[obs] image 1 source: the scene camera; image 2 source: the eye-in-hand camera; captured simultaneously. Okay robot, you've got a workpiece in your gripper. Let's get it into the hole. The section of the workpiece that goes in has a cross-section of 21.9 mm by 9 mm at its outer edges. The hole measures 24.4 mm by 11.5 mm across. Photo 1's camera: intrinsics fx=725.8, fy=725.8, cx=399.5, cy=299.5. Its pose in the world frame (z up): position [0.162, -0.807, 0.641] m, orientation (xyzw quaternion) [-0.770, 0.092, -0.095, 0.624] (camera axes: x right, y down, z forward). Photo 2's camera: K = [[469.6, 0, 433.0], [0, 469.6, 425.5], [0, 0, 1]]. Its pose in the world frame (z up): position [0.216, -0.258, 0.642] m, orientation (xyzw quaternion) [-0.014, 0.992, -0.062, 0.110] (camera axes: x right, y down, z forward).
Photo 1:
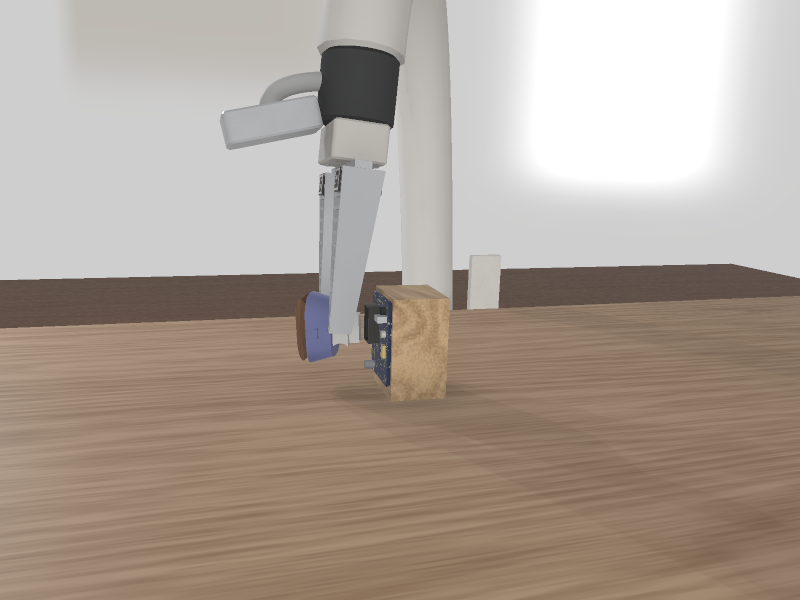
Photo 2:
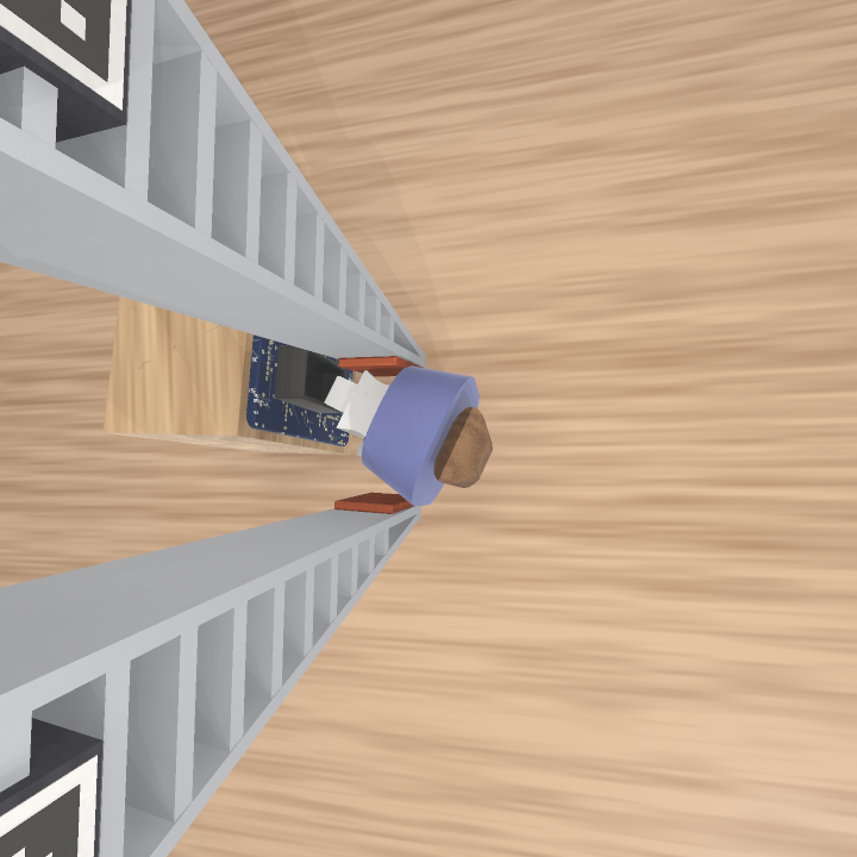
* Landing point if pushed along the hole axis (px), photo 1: [364, 327]
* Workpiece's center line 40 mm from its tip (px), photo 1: [308, 326]
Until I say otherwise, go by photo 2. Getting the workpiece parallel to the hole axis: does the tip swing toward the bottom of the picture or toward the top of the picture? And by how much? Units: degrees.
Down, 23°
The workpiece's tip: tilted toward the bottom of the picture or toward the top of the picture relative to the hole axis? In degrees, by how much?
Up, 23°
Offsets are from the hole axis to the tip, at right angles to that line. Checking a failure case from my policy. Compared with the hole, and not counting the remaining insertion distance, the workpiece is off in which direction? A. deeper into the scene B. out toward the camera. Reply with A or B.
A
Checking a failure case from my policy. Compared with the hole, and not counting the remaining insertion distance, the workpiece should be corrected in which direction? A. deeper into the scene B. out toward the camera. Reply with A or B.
B
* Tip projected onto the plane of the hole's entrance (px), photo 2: [331, 396]
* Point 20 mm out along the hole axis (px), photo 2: [388, 381]
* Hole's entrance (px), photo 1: [366, 323]
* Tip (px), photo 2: [343, 396]
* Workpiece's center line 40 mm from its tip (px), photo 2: [458, 450]
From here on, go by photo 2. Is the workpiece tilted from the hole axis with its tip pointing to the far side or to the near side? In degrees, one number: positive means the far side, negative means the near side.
2
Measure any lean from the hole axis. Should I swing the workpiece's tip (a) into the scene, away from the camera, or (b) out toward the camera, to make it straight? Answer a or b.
b
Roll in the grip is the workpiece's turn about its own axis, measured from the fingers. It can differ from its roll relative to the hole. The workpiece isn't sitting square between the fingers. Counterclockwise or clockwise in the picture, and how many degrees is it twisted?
Clockwise, 8°
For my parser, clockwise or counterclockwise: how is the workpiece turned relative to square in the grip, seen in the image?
clockwise
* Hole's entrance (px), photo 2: [326, 382]
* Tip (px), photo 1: [359, 327]
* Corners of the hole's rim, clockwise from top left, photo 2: [309, 352], [343, 373], [341, 407], [306, 392]
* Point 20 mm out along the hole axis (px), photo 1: [340, 324]
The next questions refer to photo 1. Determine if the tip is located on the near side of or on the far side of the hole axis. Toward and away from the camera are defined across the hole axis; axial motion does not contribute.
Far side
